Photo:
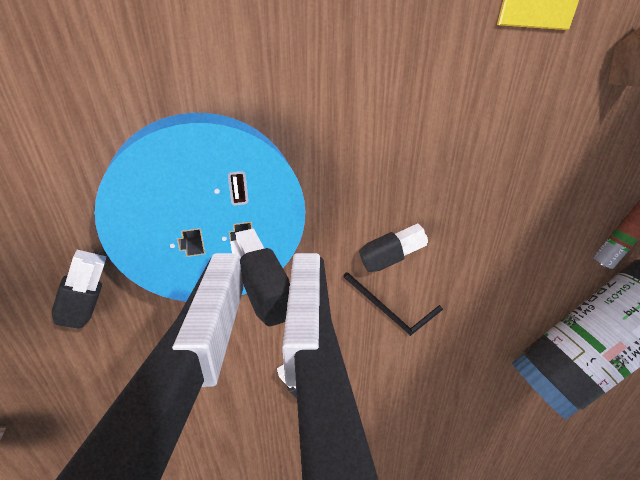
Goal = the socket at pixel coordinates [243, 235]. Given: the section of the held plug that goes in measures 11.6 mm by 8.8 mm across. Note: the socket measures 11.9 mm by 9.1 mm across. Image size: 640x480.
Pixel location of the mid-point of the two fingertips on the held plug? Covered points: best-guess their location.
(267, 271)
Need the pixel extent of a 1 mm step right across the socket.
2.3
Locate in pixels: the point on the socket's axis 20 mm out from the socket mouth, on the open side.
(249, 260)
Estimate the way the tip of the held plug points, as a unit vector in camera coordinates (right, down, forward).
[-0.42, -0.54, 0.73]
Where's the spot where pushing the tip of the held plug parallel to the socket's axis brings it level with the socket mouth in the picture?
(238, 212)
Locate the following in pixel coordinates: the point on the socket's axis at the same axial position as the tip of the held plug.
(251, 268)
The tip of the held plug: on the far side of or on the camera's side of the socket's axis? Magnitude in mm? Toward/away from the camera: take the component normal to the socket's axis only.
12 mm to the camera's side
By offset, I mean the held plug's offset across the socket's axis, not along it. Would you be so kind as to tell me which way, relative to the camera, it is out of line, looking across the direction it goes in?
Toward the camera
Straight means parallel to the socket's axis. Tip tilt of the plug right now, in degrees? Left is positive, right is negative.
+7.4°
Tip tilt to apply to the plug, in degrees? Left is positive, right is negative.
-7.4°
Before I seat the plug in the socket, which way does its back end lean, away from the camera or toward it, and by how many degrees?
Away from the camera, by 5.3 degrees.
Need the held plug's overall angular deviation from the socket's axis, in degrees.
9.1
